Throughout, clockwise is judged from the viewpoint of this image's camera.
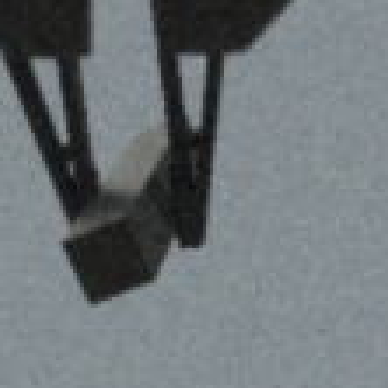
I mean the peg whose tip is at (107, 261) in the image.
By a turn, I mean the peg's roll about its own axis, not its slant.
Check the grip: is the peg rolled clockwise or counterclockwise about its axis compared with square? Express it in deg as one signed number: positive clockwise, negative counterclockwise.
-17
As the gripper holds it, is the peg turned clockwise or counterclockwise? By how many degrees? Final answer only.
17° counterclockwise
